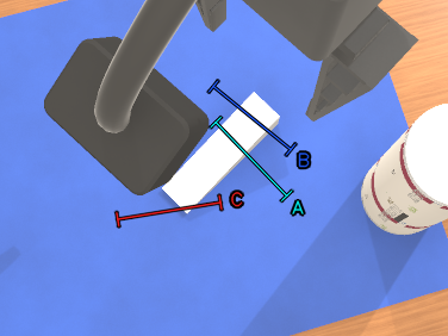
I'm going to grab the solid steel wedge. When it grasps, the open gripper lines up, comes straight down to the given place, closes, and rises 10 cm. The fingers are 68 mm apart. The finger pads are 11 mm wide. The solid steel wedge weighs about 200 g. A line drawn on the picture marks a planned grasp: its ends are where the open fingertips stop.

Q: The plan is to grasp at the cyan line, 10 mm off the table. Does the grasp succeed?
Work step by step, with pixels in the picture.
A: Open fingertips: [215, 122] and [286, 195]
Way in: clear.
The fingers overlap it by 6 mm from their tips.
Width at the pads: 23 mm
Once gripped, the pads press on it head-on.
Weight: about 200 g
Center of mass: [232, 142], 1 mm horizontally from the middle of where it's gripped
The pads can hold that.
Answer: Yes.
